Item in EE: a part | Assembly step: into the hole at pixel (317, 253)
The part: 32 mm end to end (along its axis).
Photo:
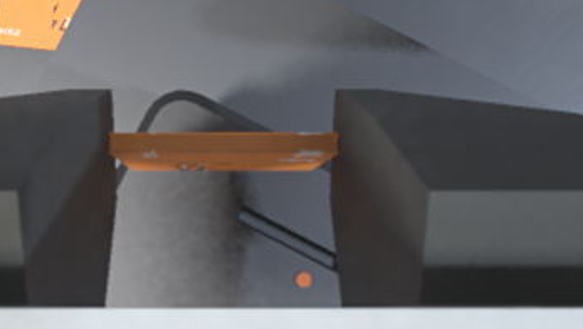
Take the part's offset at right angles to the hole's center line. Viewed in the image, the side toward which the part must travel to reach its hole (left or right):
Right

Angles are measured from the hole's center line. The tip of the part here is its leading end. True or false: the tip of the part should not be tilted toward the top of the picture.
False

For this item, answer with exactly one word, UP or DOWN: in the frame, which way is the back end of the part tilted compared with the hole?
UP

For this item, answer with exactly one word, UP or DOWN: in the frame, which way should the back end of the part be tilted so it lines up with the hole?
DOWN

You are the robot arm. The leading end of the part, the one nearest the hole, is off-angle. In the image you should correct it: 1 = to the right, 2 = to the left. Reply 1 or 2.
1

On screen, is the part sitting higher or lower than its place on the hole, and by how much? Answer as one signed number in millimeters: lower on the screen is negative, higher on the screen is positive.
+12 mm

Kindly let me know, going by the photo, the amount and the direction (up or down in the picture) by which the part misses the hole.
Up, 12 mm

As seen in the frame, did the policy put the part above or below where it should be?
Above

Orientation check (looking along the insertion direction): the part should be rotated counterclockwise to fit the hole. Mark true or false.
False

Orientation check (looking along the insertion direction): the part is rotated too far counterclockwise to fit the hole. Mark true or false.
True
